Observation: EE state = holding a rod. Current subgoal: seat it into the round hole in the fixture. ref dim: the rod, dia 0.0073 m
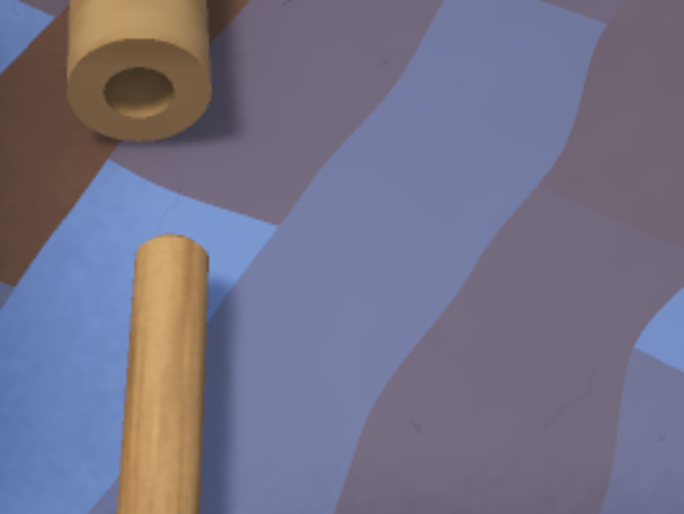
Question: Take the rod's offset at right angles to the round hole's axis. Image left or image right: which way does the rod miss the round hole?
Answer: Image right
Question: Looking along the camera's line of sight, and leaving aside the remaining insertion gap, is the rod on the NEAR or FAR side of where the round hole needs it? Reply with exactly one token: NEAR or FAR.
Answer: FAR
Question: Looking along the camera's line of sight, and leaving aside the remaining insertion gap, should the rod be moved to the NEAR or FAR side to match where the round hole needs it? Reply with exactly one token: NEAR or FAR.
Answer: NEAR
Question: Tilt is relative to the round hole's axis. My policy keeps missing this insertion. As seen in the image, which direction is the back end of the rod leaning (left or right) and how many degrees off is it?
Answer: Left, 4 degrees
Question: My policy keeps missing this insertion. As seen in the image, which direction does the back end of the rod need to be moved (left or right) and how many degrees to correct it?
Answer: Right, 4 degrees
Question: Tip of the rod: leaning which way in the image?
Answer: Right
